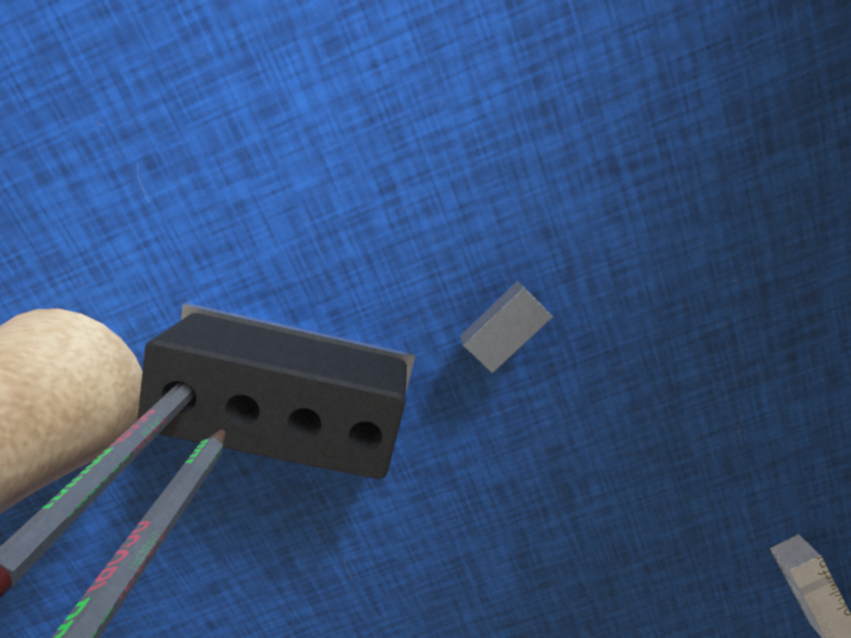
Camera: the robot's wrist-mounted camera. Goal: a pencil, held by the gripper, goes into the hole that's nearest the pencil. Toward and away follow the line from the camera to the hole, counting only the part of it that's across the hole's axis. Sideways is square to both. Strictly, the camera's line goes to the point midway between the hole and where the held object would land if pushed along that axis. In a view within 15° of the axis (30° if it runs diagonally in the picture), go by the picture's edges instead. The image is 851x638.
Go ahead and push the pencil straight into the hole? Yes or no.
Yes. It's lined up and straight, so push it straight in.
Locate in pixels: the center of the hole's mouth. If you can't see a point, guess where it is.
(242, 410)
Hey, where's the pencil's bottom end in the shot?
(225, 428)
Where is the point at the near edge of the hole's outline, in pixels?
(251, 397)
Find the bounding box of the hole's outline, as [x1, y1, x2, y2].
[225, 394, 259, 425]
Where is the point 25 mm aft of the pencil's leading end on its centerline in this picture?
(198, 466)
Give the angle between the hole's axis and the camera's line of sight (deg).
31
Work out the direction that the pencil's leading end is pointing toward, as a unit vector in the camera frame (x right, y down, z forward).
[-0.02, -0.30, 0.95]
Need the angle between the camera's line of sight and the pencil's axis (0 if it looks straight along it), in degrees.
33
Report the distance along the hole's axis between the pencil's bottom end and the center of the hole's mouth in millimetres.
13.2 mm
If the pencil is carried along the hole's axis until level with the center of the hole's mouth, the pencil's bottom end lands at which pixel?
(237, 411)
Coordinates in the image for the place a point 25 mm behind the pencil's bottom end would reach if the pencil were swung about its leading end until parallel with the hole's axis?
(197, 466)
